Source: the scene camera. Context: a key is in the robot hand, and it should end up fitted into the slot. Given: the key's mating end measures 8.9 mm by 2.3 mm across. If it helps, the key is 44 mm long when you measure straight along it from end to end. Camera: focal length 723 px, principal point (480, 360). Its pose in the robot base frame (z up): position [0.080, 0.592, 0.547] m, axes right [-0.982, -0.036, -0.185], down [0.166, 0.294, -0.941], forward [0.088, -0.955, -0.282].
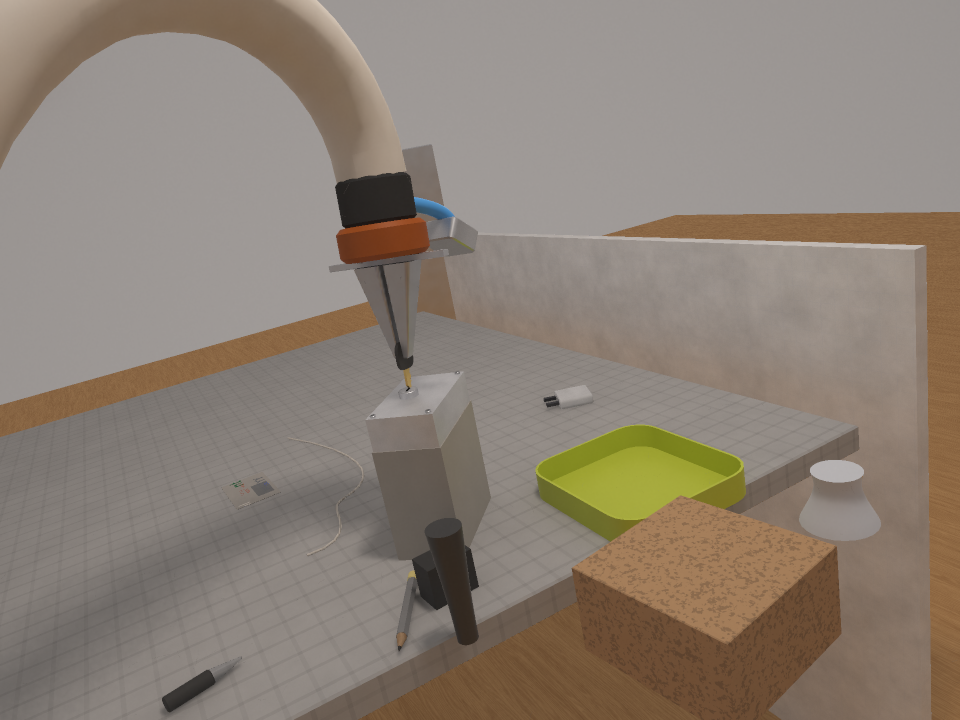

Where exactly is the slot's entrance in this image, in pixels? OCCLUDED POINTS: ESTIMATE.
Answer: (407, 389)
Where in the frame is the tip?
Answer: (409, 387)
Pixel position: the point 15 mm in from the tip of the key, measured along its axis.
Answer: (407, 371)
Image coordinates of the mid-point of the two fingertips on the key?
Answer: (404, 357)
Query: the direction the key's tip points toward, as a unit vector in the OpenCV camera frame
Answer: [0.15, 0.97, 0.18]
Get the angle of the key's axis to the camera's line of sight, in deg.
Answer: 78
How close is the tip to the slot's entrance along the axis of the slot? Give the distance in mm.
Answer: 2.2 mm
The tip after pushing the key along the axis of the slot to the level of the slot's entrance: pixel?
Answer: (410, 389)
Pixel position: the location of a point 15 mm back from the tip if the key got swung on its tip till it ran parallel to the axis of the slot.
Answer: (406, 372)
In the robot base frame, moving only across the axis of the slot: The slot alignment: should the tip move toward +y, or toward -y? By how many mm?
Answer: Unclear from this view: somewhere between 5.0 mm -y and 7.0 mm +y. A closer look or another angle would help.
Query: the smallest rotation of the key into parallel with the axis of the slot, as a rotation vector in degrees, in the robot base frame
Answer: [-6, 2, 0]
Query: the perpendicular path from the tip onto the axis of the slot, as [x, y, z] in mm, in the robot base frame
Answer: [2.6, -0.6, 0.0]
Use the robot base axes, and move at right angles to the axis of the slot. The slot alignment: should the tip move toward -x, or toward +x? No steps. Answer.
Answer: +x
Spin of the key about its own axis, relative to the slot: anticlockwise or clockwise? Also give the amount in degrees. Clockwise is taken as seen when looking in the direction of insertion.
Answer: Hard to tell from this view: somewhere between 15 degrees clockwise and 34 degrees anticlockwise. I'd look again from closer, or from another side.
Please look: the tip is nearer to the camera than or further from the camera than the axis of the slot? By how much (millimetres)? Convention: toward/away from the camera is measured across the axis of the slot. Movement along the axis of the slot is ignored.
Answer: Hard to tell from this view: somewhere between 4.0 mm nearer and 10.0 mm further. I'd look again from closer, or from another side.
